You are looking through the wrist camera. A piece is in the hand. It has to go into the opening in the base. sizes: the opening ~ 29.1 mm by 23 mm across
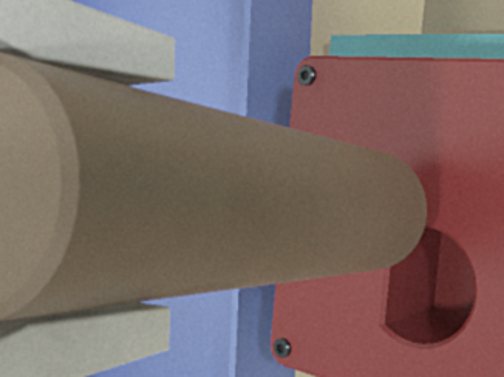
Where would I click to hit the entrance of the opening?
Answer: [417, 285]

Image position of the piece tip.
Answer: [369, 210]

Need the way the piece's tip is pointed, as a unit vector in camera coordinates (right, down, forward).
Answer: [0.47, 0.04, 0.88]

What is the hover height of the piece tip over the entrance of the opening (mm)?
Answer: 14.3 mm

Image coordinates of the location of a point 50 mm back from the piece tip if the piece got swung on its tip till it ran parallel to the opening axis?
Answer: [225, 218]

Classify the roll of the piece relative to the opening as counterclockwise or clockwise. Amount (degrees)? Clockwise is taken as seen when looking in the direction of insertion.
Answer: counterclockwise, 6°

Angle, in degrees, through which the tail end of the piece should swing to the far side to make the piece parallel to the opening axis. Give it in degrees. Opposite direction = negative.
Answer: 13

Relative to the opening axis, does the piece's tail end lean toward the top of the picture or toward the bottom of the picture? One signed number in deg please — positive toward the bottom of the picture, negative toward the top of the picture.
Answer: -1

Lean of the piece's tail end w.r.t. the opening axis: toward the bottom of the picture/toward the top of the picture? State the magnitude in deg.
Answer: up, 1°

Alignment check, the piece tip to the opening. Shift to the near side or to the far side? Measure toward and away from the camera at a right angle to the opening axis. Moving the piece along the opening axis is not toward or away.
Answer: near side
